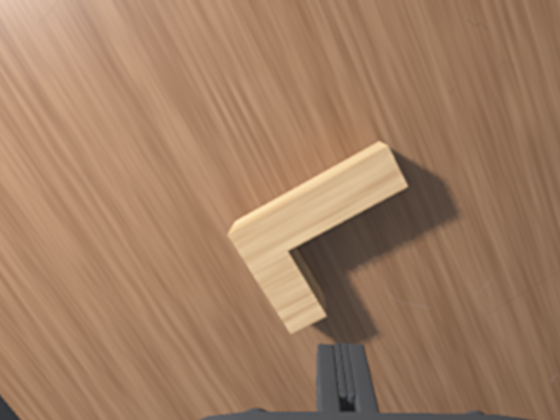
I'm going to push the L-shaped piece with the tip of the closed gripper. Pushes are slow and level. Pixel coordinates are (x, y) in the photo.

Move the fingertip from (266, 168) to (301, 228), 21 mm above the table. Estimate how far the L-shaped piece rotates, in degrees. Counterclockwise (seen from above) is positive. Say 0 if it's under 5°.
0
